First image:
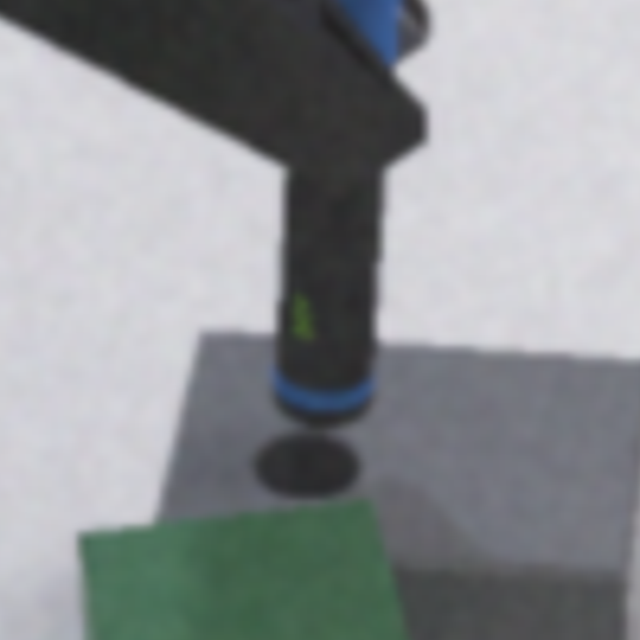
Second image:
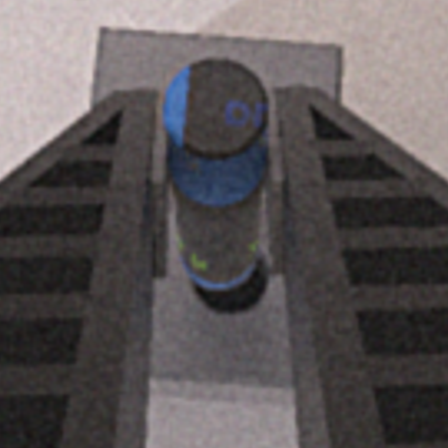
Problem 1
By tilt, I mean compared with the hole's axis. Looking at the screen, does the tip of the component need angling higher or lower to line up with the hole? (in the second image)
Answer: Higher

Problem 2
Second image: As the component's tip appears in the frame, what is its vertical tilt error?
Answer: Tip tilted down

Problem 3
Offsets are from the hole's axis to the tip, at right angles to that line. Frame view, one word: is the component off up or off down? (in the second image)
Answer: up

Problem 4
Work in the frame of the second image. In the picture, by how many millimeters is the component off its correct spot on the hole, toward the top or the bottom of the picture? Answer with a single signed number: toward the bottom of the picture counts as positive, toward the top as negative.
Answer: -2 mm

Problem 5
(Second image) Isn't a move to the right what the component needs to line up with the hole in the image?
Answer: Yes
